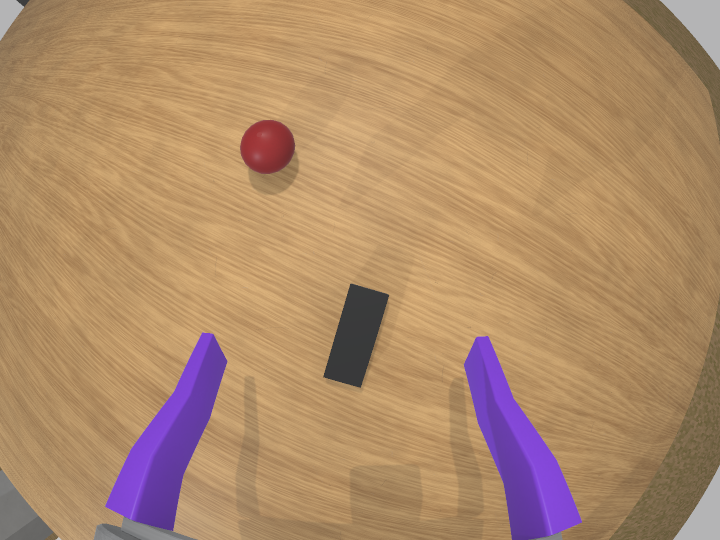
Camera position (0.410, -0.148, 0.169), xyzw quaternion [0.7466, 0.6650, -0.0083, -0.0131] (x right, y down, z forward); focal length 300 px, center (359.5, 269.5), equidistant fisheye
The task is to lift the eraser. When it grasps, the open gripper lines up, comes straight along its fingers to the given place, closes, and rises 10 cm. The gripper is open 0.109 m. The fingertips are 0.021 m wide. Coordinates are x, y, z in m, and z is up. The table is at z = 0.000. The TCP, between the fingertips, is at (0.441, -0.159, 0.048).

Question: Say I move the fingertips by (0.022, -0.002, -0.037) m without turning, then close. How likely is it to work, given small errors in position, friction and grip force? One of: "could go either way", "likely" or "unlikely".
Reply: could go either way

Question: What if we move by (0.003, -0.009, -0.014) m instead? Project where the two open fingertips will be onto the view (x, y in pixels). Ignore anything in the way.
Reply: (218, 348) and (442, 353)

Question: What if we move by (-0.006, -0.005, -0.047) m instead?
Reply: (245, 322) and (431, 324)
